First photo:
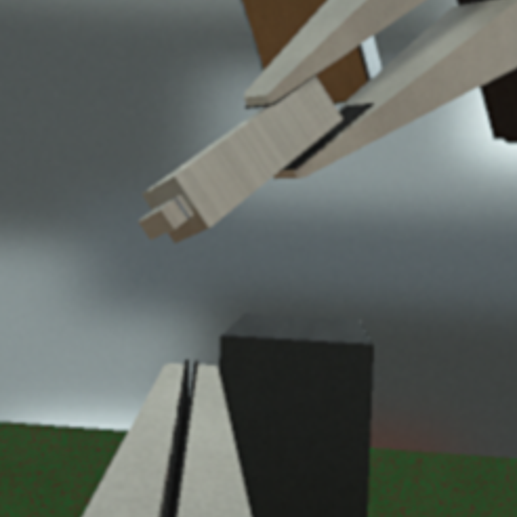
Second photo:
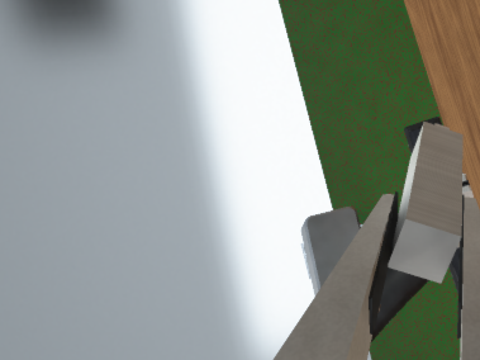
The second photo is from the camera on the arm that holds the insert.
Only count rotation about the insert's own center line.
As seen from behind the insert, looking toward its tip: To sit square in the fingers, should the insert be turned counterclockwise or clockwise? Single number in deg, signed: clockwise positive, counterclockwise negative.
-18.3
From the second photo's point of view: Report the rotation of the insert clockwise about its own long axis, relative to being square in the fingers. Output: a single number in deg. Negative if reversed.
18.3
